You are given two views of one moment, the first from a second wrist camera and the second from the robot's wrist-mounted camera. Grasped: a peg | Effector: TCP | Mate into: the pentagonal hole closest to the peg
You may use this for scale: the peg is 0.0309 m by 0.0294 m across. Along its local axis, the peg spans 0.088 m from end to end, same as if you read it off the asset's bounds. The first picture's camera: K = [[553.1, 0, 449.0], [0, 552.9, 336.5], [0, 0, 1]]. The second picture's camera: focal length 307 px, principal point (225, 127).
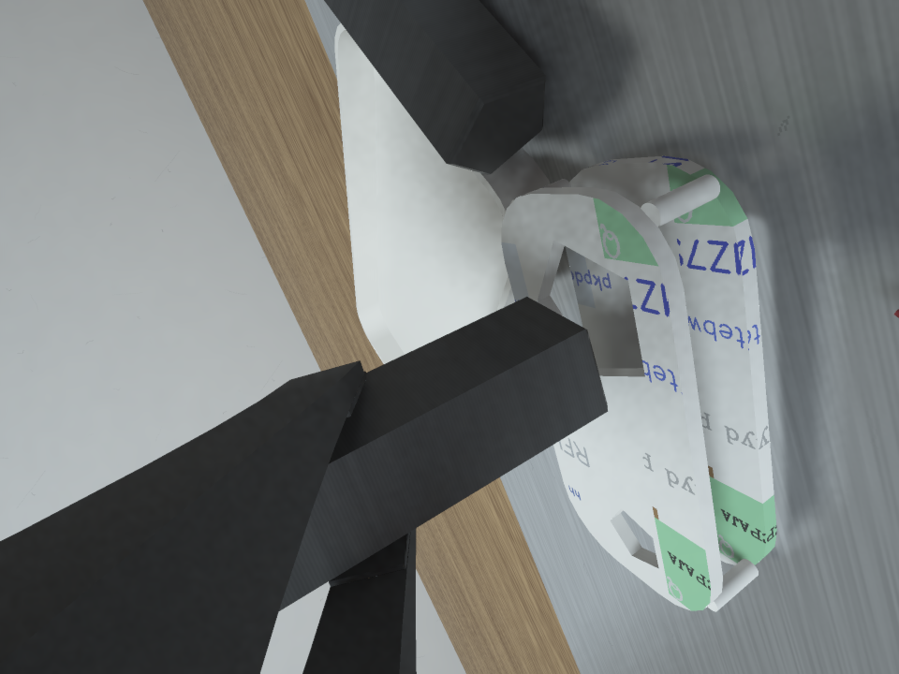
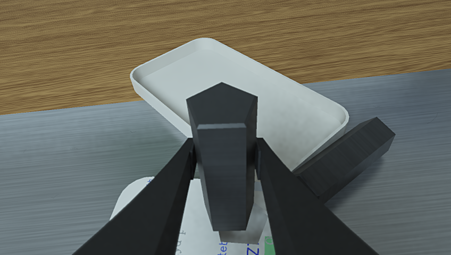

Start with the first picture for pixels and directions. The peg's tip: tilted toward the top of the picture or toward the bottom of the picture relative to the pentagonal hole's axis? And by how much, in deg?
Down, 1 deg
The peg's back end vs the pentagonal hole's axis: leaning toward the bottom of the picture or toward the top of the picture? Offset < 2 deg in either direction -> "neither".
neither
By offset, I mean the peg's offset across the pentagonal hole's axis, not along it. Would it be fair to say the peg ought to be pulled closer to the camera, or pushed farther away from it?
pulled
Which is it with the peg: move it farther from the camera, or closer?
Move it closer to the camera, 3.7 mm.
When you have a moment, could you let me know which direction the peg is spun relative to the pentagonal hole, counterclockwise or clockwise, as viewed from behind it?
Counterclockwise
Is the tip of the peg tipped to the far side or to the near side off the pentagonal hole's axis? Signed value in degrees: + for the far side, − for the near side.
1
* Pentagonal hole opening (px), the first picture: (586, 316)
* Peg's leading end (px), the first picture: (562, 358)
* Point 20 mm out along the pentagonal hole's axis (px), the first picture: (516, 354)
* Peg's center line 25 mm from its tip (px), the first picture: (471, 407)
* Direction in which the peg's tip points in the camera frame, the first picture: [0.84, -0.40, 0.36]
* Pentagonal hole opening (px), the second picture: (240, 219)
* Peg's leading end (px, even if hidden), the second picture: (229, 211)
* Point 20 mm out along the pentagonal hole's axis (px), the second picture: (239, 202)
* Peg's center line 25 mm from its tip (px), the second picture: (227, 189)
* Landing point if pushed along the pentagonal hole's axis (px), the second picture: (230, 218)
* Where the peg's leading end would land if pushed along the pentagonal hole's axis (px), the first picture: (591, 341)
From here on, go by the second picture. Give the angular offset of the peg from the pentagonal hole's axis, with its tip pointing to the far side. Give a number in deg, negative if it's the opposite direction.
1
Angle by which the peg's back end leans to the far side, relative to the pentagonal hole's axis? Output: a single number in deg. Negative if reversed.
-1
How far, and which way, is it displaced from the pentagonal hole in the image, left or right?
6.7 mm left
